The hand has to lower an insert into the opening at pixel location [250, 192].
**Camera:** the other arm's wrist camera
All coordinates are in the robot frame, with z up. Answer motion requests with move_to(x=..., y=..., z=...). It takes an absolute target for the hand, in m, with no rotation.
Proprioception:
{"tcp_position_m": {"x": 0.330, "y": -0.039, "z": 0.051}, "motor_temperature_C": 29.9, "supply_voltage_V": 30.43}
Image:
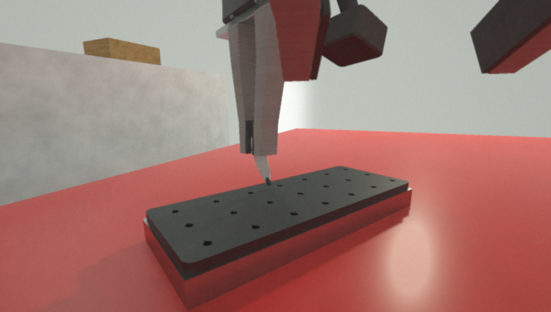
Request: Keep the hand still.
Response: move_to(x=0.330, y=-0.039, z=0.051)
